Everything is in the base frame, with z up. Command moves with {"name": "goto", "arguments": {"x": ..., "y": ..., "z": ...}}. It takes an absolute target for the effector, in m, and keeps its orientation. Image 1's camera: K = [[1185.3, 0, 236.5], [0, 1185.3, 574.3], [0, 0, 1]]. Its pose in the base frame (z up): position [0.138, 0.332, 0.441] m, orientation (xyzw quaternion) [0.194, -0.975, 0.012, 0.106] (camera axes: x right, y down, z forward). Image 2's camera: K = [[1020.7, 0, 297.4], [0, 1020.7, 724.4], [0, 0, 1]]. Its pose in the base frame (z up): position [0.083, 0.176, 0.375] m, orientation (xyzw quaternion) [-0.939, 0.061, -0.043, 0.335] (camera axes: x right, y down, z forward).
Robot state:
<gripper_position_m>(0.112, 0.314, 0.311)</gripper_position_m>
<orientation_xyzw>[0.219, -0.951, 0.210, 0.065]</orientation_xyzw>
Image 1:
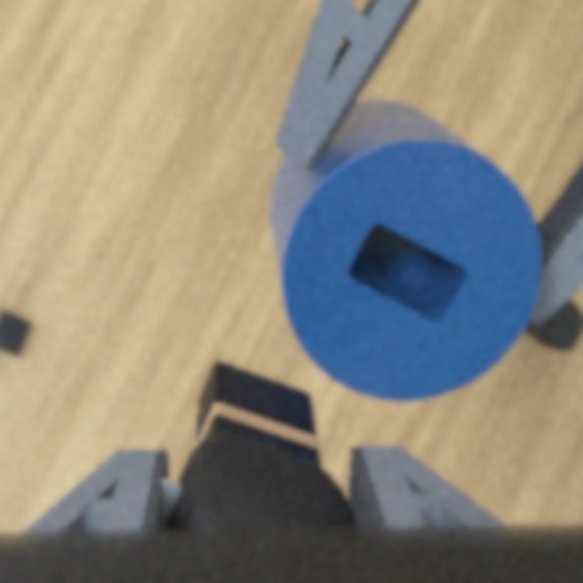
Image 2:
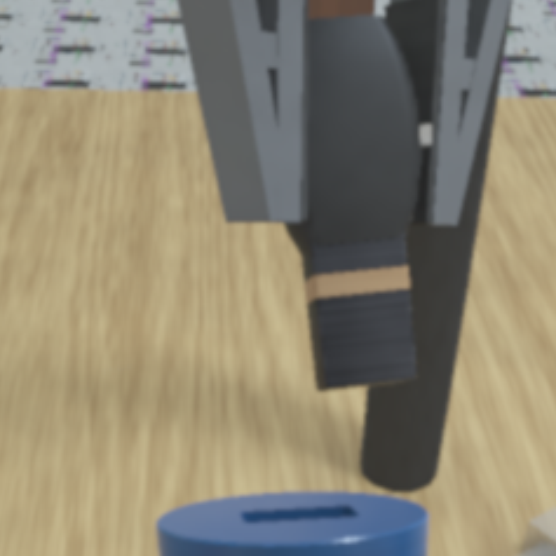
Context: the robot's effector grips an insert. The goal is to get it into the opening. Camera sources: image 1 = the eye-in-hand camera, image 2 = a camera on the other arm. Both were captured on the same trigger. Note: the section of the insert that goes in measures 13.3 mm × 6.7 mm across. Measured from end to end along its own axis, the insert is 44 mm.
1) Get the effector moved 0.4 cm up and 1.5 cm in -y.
{"name": "goto", "arguments": {"x": 0.112, "y": 0.299, "z": 0.315}}
